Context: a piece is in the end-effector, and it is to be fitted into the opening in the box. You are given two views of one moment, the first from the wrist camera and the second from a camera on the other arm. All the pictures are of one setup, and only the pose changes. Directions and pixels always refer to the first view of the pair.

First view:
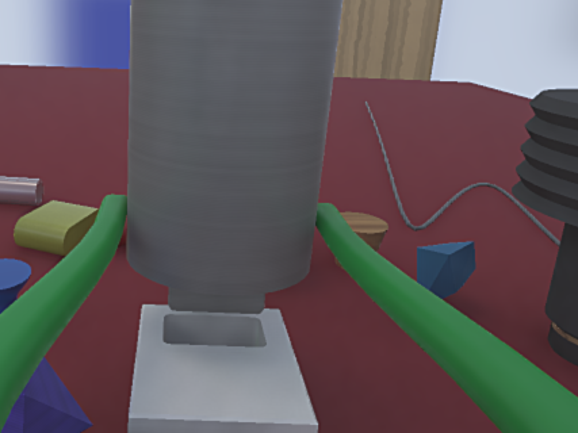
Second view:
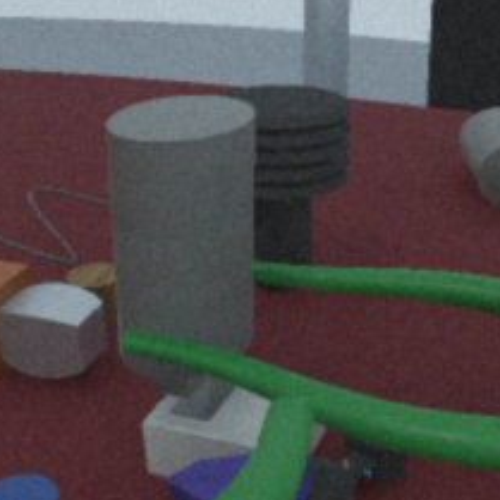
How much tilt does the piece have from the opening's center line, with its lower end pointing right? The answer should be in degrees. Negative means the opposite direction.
-1
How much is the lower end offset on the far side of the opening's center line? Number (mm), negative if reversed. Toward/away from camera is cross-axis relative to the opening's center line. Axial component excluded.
+5.9
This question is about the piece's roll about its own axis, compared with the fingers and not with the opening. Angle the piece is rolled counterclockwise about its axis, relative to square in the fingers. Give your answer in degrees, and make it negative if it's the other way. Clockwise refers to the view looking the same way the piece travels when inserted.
0
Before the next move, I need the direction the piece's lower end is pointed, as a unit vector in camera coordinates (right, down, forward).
[-0.04, 0.96, 0.28]

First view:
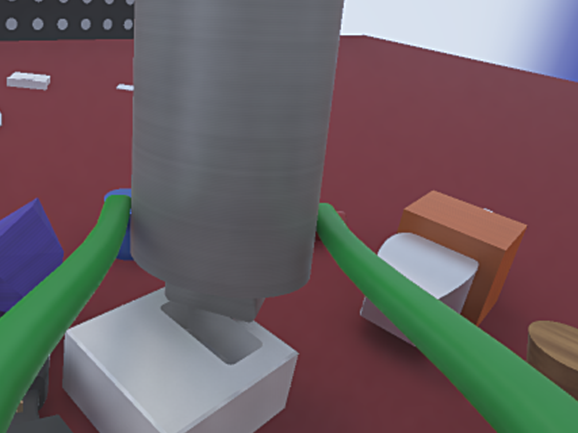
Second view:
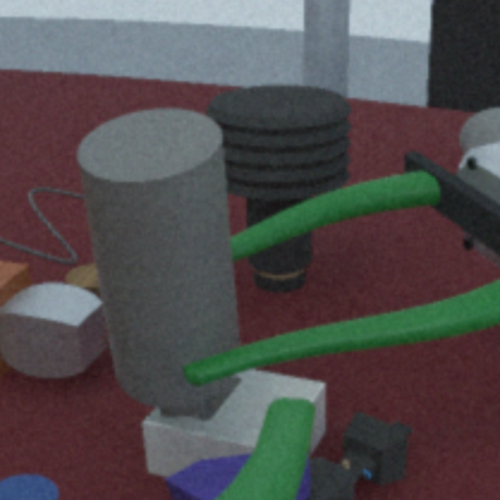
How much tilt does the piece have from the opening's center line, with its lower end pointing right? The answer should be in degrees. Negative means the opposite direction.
+5
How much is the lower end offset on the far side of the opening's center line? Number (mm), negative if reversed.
+7.3
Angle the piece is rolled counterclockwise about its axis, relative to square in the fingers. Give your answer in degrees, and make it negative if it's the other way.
-23
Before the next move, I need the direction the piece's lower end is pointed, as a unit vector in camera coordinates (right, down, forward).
[-0.04, 0.96, 0.28]

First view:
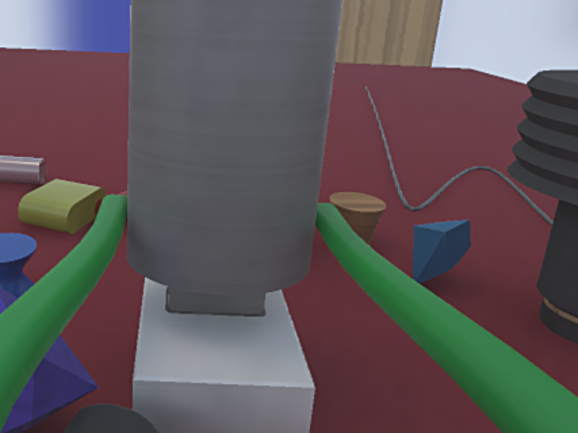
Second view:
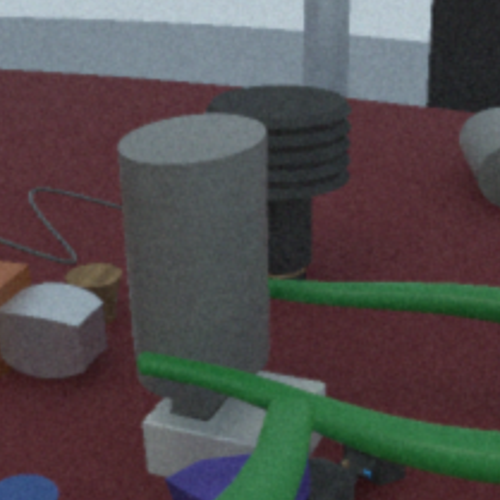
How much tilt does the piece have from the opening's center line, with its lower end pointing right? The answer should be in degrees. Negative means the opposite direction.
0
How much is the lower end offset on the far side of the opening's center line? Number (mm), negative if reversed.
0.0
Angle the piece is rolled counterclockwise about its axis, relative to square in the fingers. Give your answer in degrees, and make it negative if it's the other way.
0
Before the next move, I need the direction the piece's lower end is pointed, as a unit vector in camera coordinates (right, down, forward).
[-0.04, 0.96, 0.28]

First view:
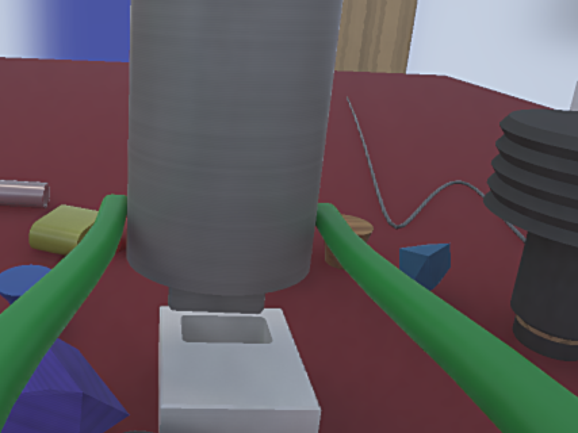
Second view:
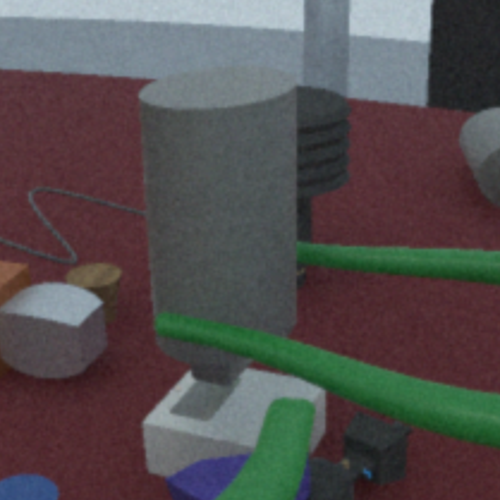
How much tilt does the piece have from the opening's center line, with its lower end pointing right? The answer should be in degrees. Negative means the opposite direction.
0
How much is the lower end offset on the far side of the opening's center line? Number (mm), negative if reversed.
-11.4
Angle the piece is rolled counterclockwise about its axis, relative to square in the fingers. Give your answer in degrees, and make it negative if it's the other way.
0
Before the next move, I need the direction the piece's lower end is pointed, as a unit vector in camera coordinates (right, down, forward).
[-0.04, 0.96, 0.28]

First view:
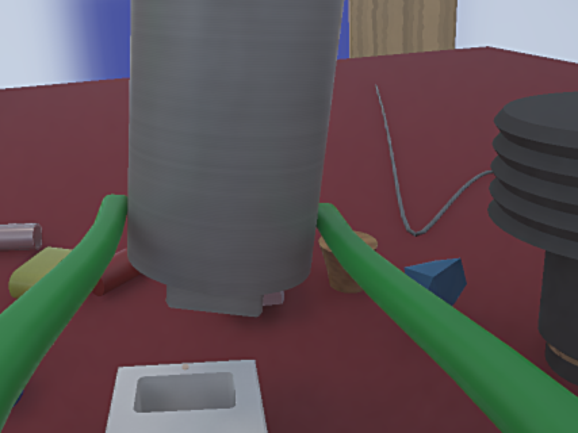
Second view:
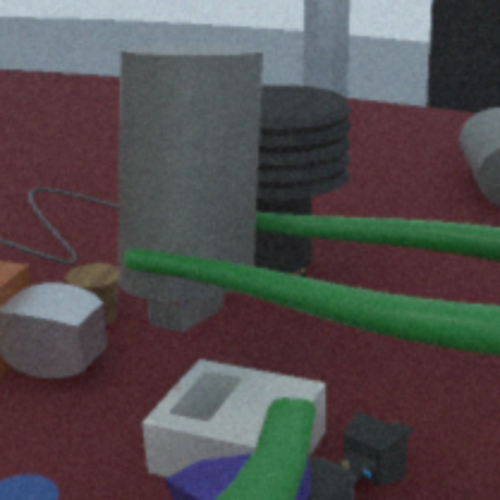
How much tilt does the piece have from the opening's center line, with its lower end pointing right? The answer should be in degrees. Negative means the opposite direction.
-8
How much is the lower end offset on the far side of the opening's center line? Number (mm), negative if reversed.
+9.7
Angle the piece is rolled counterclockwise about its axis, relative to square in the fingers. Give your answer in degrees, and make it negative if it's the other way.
-7
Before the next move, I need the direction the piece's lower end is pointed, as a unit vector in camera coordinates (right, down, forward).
[-0.04, 0.96, 0.28]
